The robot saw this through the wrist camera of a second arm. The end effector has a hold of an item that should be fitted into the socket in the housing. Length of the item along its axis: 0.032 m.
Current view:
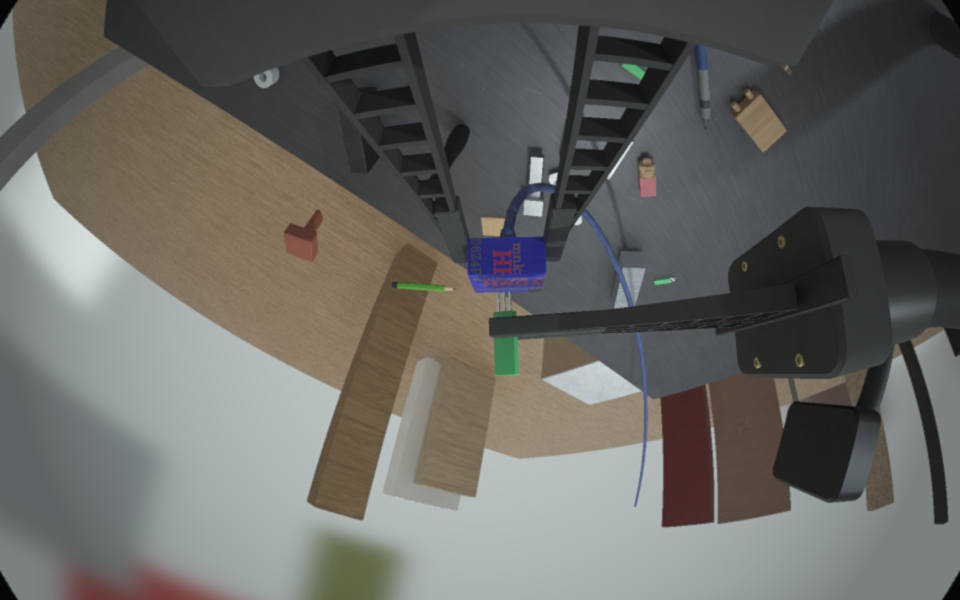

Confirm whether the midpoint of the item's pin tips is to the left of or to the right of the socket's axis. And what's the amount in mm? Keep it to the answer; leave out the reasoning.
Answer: 2.1 mm left
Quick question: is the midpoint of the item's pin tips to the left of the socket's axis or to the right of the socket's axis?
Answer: Left
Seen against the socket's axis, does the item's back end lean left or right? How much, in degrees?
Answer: 1° right
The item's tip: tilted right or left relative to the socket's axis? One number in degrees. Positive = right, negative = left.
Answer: -1
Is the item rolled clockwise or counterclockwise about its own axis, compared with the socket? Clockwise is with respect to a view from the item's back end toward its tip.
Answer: Counterclockwise
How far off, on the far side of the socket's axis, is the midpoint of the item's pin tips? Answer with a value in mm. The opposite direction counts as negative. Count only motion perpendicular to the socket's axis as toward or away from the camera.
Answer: 1.0
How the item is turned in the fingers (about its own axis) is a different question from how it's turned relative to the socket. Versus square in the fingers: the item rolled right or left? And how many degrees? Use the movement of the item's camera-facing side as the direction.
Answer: Unclear from this view: probably between 27° left and 5° right. A closer look or another angle would help.
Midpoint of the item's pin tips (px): [503, 292]
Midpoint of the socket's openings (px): [508, 281]
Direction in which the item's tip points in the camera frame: [-0.03, -0.98, 0.20]
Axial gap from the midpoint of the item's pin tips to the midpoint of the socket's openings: 4.2 mm
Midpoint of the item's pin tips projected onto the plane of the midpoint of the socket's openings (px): [503, 282]
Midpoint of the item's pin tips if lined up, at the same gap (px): [509, 291]
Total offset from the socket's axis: 2.3 mm
